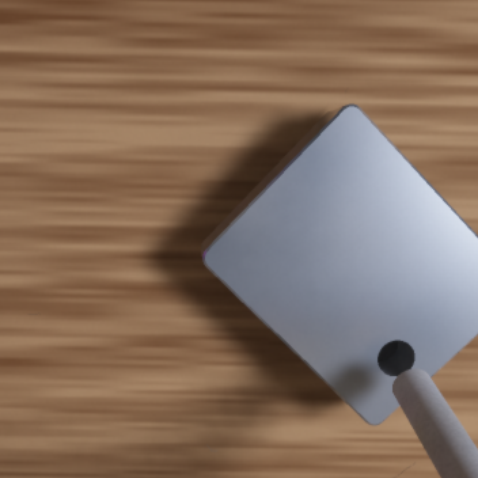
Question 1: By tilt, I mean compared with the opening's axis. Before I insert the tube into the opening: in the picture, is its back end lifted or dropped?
Dropped

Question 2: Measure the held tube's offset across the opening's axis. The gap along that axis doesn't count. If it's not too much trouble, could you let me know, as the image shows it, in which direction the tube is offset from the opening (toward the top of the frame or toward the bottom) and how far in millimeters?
Toward the bottom of the frame, 2.9 mm

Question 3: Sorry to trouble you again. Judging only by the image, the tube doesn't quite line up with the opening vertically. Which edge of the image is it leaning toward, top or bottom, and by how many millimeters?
Bottom, 2.9 mm

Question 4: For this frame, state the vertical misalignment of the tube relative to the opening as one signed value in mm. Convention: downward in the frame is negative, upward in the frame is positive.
-2.9 mm

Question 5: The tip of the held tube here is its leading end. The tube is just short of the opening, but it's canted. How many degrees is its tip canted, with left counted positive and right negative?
+5°

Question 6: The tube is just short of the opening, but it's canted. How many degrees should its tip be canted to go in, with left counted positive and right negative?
-5°
